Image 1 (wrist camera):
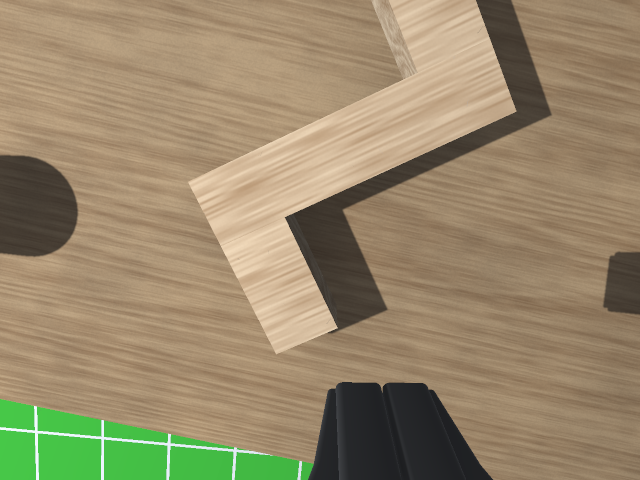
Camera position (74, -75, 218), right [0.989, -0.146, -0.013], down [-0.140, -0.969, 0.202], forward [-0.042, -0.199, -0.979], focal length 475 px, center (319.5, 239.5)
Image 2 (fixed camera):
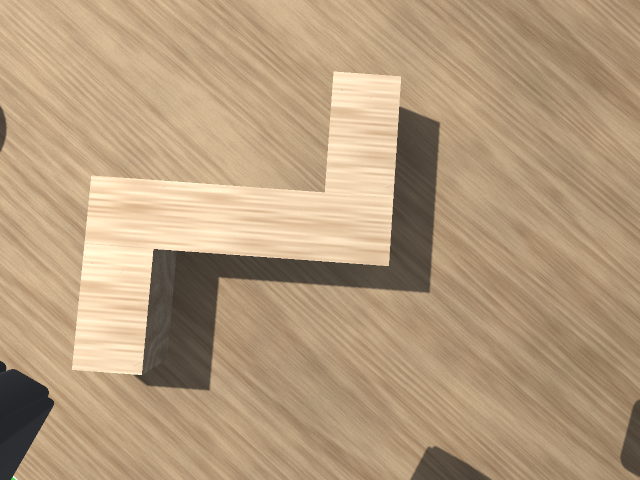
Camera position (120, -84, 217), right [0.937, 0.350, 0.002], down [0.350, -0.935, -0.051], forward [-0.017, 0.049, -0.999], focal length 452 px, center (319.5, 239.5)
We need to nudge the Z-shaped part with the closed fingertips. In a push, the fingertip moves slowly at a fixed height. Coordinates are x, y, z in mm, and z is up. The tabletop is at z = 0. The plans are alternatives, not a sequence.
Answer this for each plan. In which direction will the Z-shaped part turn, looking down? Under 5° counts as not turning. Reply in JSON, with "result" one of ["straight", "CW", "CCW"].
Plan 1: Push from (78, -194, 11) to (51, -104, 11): {"result": "CW"}
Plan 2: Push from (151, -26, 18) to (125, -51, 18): {"result": "straight"}
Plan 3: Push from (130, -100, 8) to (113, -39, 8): {"result": "CCW"}
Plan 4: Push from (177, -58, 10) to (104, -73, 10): {"result": "straight"}
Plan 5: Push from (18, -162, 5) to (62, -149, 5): {"result": "CCW"}
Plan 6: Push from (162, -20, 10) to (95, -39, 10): {"result": "CCW"}
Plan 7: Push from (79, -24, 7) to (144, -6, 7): {"result": "CW"}
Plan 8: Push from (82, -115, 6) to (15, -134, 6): {"result": "CW"}
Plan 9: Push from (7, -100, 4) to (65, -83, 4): {"result": "straight"}
